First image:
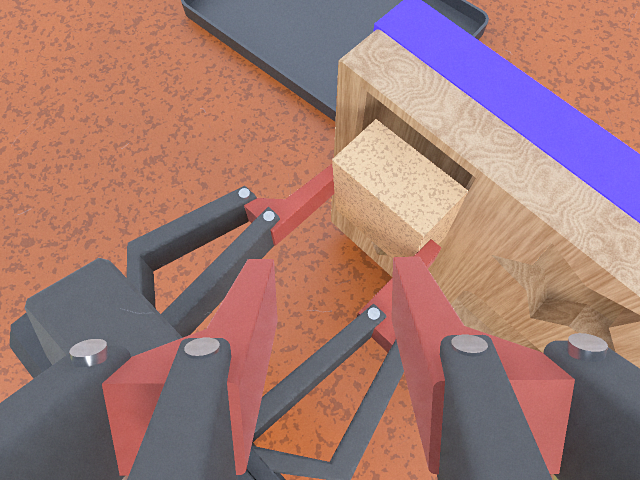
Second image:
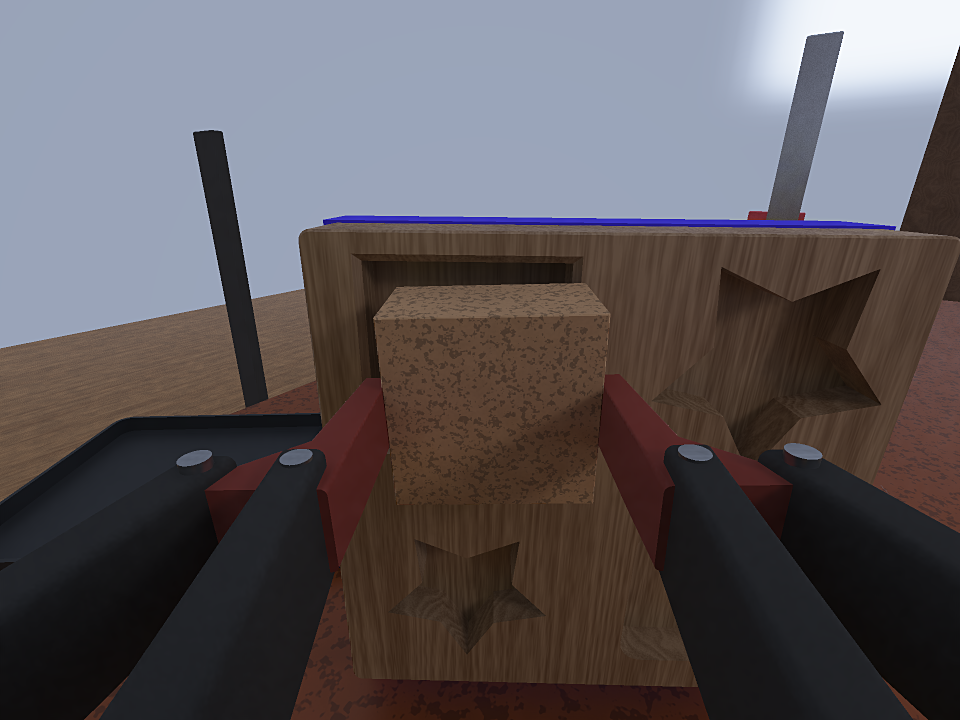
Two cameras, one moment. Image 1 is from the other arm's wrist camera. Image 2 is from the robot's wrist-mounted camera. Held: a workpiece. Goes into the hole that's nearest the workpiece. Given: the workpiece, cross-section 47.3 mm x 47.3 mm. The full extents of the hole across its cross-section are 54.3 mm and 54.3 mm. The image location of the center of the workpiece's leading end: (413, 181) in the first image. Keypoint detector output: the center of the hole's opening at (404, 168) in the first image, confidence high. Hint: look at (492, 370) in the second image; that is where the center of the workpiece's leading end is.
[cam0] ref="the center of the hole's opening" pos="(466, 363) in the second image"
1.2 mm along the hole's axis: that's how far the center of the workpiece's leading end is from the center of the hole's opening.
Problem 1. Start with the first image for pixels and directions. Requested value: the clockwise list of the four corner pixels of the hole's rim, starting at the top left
(363, 92), (470, 177), (438, 232), (355, 161)
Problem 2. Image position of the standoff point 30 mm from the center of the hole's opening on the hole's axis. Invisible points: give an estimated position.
(357, 212)
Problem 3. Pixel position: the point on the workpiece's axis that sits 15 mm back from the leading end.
(390, 204)
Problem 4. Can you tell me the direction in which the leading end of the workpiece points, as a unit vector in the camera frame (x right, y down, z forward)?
[0.70, -0.68, 0.21]
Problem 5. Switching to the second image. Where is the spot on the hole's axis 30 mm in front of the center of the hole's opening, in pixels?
(460, 415)
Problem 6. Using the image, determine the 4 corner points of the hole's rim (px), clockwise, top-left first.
(359, 261), (574, 264), (559, 451), (374, 448)
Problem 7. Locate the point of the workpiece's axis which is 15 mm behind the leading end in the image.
(492, 396)
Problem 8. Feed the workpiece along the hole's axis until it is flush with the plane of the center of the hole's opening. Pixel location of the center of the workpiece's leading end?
(492, 368)
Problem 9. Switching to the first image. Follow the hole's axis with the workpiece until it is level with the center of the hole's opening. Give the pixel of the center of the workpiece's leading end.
(415, 179)
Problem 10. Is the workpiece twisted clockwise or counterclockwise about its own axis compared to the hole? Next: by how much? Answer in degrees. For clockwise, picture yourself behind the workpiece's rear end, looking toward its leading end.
2.0° counterclockwise
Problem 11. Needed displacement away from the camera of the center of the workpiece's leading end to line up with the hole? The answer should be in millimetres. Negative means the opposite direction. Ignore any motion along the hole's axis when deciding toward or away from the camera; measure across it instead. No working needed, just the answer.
0
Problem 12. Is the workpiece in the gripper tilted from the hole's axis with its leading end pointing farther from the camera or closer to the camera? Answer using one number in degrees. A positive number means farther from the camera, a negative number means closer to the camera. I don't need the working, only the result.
-2.5
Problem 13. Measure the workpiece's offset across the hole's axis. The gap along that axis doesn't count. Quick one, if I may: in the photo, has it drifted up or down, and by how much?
Down, 7 mm
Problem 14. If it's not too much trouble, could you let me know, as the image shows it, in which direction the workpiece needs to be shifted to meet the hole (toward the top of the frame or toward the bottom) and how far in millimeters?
Toward the top of the frame, 7 mm
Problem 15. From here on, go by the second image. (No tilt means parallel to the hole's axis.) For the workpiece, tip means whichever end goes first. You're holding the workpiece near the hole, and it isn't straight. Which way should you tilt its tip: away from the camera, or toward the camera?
away
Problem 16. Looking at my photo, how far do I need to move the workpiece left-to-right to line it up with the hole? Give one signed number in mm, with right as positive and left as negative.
-7 mm
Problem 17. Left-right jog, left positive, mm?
7 mm
